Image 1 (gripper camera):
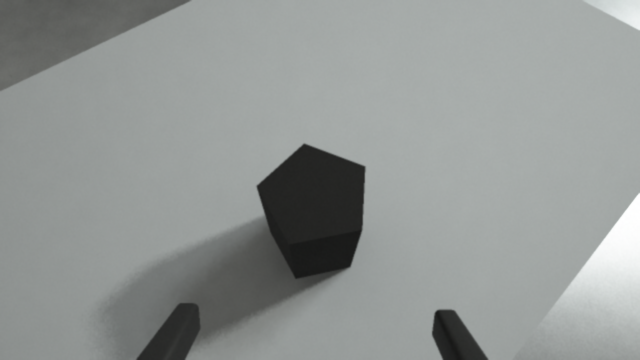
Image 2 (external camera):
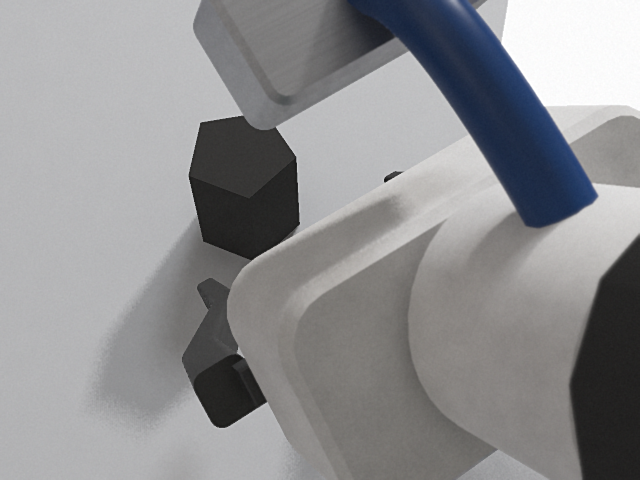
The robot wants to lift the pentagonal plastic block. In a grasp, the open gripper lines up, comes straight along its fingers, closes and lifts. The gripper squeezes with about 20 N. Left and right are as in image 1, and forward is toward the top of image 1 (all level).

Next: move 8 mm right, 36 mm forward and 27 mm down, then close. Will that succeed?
Yes

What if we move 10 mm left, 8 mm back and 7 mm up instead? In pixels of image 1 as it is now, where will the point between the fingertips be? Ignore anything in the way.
[279, 350]

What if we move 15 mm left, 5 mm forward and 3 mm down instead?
[268, 305]

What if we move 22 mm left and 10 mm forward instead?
[245, 286]

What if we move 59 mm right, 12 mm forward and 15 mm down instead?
[484, 291]

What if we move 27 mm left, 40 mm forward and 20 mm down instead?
[249, 220]
